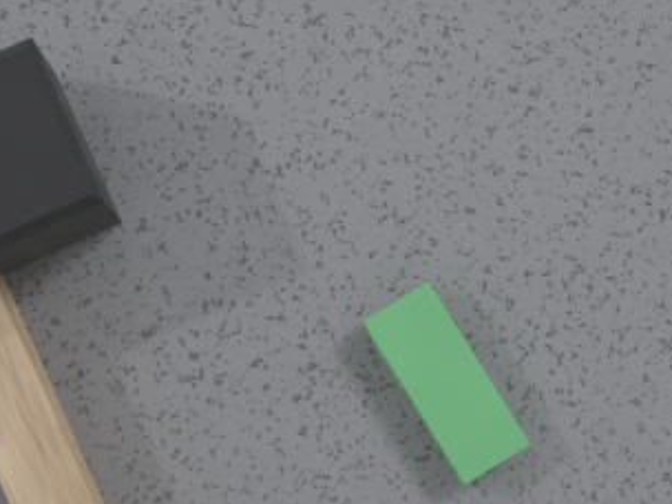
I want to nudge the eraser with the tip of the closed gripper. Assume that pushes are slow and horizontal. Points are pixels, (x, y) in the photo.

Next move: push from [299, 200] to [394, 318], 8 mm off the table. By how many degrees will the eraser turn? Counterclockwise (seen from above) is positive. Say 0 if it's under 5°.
0
